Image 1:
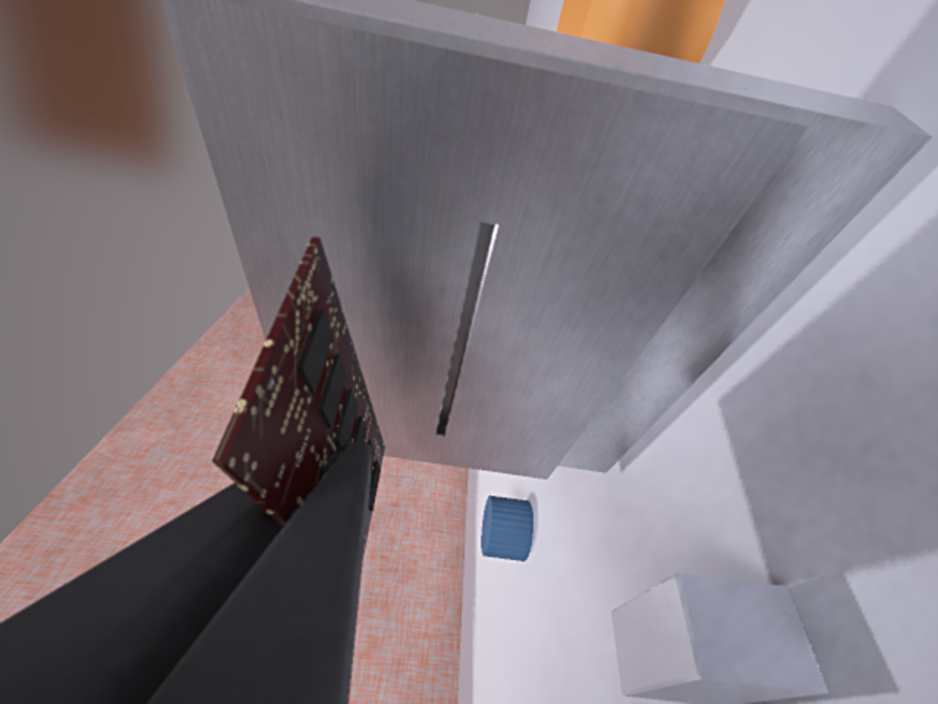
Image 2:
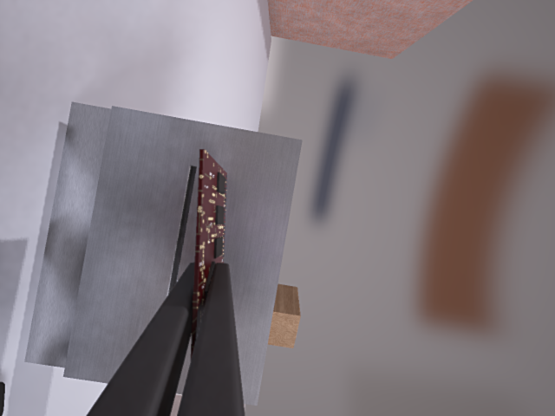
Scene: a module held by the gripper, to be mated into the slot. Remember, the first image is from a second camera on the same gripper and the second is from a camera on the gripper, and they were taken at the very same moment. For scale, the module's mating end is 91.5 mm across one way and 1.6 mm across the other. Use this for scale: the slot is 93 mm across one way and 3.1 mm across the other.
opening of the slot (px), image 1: [457, 359]
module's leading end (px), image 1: [359, 373]
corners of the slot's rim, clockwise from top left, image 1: [480, 227], [494, 230], [444, 434], [436, 433]
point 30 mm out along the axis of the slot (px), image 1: [446, 453]
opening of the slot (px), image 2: [178, 250]
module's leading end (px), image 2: [222, 262]
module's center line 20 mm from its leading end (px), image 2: [213, 270]
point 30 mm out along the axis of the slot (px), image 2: [154, 261]
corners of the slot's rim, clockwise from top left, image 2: [190, 167], [195, 168], [166, 334], [161, 333]
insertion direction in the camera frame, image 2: [-0.03, 0.01, 1.00]
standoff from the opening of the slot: 11 mm
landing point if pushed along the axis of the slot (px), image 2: [225, 258]
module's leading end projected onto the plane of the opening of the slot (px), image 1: [368, 343]
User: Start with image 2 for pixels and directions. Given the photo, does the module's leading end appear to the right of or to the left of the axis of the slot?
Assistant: right
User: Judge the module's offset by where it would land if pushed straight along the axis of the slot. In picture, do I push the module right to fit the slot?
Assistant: No
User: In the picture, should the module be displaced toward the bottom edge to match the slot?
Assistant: No
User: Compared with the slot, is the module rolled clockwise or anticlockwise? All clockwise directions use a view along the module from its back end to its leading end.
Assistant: anticlockwise
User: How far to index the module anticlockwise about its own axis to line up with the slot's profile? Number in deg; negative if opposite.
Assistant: -8.0
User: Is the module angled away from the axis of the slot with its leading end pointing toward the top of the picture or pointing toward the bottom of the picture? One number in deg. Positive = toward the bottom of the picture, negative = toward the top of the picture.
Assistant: +2.4
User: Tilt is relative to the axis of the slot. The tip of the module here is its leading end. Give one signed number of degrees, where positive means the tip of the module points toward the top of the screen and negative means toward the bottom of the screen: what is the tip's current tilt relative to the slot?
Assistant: -2.4
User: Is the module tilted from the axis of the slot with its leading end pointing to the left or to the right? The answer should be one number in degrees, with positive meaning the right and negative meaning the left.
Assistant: +0.7
